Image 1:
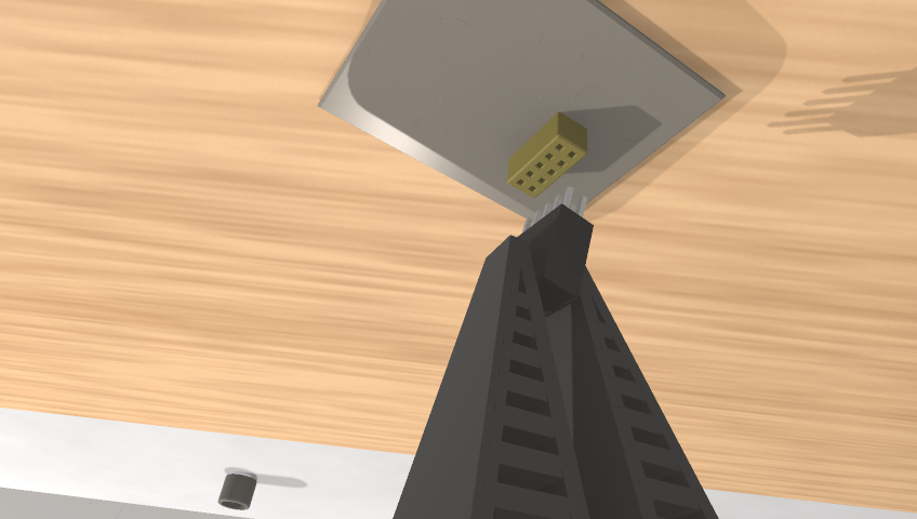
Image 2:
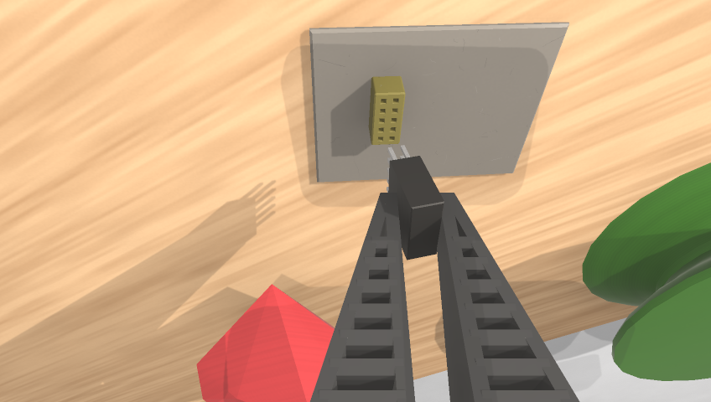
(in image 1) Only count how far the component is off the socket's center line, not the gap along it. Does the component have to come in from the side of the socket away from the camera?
No
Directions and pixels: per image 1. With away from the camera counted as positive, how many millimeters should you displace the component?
3 mm
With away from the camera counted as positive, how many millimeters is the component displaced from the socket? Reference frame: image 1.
-3 mm
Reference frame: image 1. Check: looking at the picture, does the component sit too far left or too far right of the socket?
Too far right
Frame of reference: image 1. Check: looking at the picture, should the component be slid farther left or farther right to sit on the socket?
Farther left
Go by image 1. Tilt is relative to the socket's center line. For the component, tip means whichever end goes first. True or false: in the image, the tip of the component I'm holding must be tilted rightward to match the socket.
False
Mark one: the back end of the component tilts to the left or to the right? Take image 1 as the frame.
left
